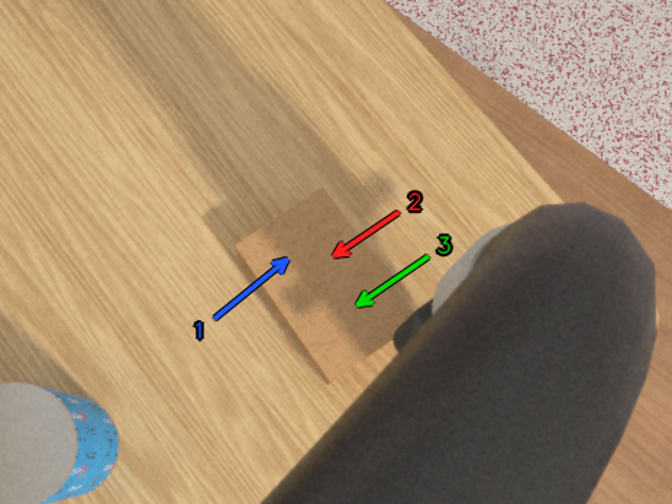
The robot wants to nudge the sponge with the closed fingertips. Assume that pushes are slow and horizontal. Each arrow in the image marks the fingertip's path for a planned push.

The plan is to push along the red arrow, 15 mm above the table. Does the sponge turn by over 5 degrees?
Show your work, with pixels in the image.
The push goes from [397, 213] to [335, 255].
In the image, it goes mostly left.
The center of mass is at [325, 286].
The push's line passes above the center of mass.
Pushing left, above the center of mass, turns it counterclockwise.
Answer: Yes.
